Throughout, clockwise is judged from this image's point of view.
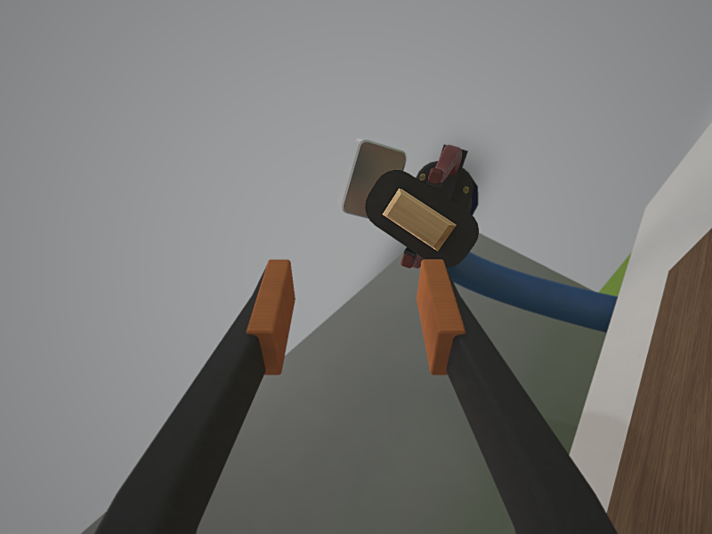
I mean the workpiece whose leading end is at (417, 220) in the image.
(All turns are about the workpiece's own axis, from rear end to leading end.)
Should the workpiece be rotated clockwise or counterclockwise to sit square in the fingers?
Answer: Counterclockwise

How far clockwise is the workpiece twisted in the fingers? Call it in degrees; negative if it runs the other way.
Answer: 15.8
